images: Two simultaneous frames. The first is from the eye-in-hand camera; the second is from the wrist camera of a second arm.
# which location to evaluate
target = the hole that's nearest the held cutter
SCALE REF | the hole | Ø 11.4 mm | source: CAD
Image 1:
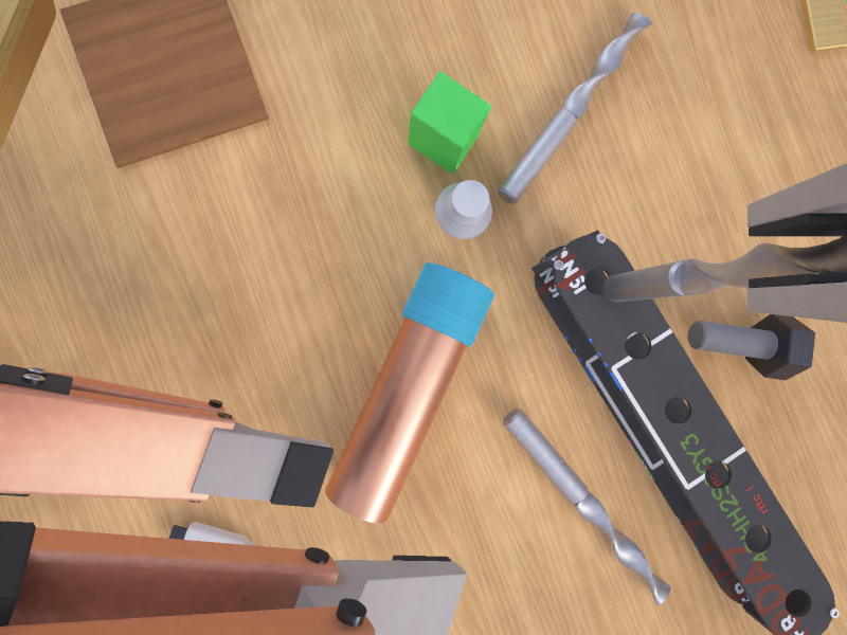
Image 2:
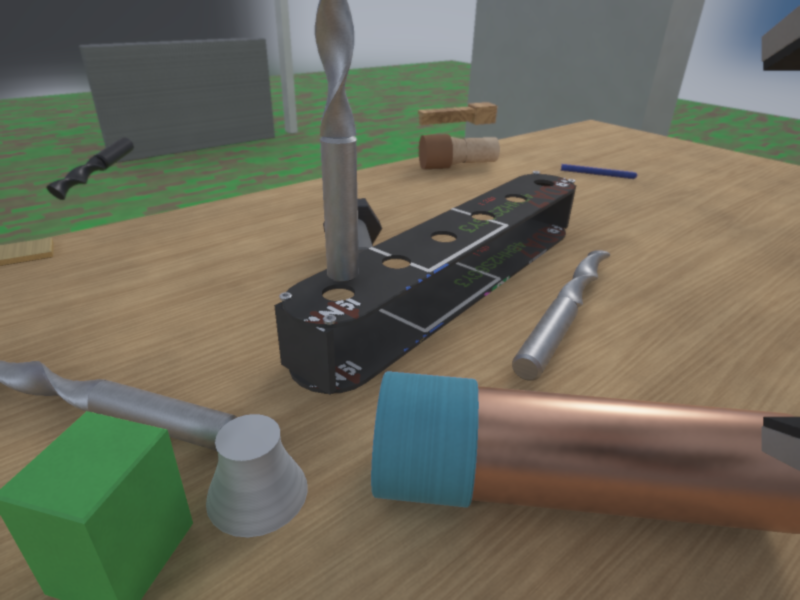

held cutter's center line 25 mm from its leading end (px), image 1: [647, 283]
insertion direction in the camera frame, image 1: [-0.06, 0.03, 1.00]
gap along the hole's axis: 3 mm
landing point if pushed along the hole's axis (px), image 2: [343, 282]
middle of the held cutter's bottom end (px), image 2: [343, 276]
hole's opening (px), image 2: [338, 292]
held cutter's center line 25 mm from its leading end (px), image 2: [340, 208]
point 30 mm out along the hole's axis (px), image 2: [335, 209]
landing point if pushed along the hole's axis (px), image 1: [612, 289]
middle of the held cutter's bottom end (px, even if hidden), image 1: [615, 288]
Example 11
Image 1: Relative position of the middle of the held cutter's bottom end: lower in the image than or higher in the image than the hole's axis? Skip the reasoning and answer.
lower
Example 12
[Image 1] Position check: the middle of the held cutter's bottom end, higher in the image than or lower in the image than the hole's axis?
lower
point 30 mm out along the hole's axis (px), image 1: [634, 274]
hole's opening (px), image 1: [597, 281]
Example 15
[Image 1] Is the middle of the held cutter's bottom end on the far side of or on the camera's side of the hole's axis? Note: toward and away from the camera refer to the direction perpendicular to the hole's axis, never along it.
far side
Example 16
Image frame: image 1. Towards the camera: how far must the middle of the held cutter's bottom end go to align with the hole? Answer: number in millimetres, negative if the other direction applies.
5
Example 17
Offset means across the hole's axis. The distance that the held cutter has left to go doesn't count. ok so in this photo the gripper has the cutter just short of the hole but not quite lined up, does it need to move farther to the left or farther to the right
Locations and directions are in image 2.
farther to the left
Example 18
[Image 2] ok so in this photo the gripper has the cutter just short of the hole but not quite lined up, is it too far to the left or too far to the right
too far to the right
